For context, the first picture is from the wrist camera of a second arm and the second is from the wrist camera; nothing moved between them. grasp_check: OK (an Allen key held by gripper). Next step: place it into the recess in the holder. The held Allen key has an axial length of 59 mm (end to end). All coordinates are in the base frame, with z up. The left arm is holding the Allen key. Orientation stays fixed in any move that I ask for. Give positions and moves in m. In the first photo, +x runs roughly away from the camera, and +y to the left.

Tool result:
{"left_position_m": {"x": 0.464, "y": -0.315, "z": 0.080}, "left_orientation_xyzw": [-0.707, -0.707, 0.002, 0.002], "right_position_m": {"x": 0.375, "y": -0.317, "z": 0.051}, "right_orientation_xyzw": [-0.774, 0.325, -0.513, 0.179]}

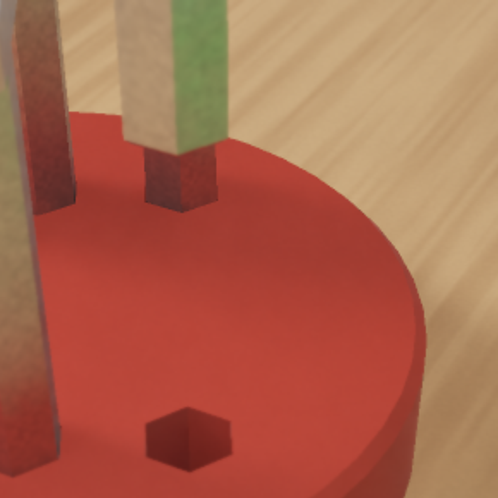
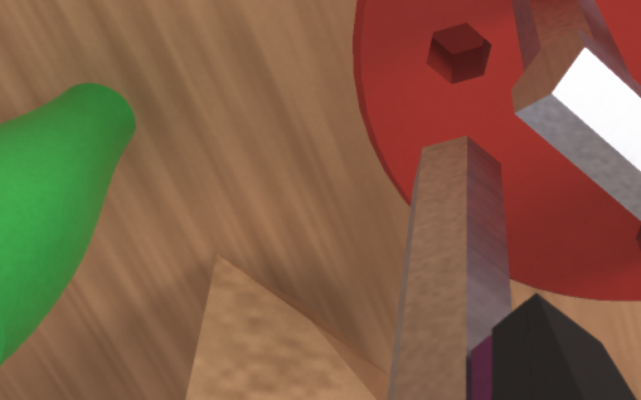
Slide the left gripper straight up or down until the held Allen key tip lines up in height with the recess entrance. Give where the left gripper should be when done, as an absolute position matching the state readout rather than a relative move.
{"x": 0.464, "y": -0.315, "z": 0.047}

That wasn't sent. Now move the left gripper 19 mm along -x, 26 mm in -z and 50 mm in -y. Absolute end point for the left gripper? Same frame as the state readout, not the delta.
{"x": 0.445, "y": -0.365, "z": 0.054}
